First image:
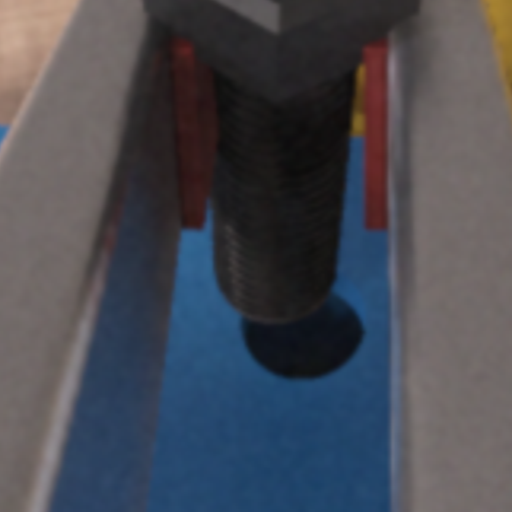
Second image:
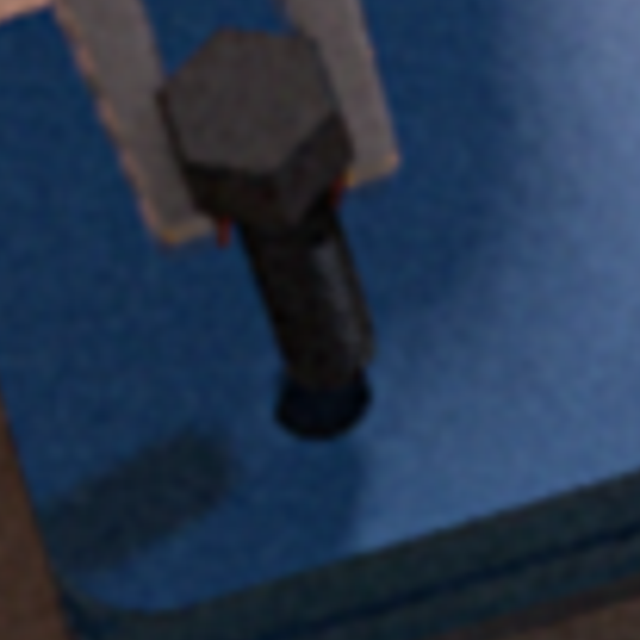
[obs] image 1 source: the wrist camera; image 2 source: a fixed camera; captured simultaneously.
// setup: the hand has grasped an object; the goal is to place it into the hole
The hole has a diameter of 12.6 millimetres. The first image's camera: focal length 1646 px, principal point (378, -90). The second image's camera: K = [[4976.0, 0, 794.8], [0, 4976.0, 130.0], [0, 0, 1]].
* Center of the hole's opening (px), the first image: (303, 320)
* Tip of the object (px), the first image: (275, 268)
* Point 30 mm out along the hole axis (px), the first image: (291, 168)
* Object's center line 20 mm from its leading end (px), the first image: (278, 166)
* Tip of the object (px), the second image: (329, 346)
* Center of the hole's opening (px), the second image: (319, 395)
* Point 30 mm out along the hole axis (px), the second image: (297, 279)
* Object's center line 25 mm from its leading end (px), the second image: (296, 247)
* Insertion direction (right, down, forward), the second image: [0.00, 0.49, 0.87]
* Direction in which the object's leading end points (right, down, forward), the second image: [0.07, 0.49, 0.87]
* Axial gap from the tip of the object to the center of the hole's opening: 11 mm
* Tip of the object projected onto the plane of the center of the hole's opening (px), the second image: (337, 389)
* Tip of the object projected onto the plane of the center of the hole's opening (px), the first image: (281, 320)
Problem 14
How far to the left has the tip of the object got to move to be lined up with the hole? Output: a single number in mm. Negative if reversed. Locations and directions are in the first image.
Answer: -2
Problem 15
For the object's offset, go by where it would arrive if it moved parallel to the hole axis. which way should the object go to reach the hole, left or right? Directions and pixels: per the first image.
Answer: right
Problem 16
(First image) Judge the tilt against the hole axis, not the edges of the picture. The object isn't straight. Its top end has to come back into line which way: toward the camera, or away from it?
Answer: away
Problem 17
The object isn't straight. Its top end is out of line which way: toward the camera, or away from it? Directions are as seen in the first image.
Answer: toward
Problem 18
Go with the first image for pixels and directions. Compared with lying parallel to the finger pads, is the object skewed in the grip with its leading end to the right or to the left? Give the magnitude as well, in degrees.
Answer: 4° left
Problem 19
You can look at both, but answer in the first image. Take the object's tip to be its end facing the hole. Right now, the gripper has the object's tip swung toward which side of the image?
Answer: Left
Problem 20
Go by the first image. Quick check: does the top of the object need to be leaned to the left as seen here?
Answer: Yes.
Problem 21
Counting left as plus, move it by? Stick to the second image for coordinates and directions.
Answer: 2 mm
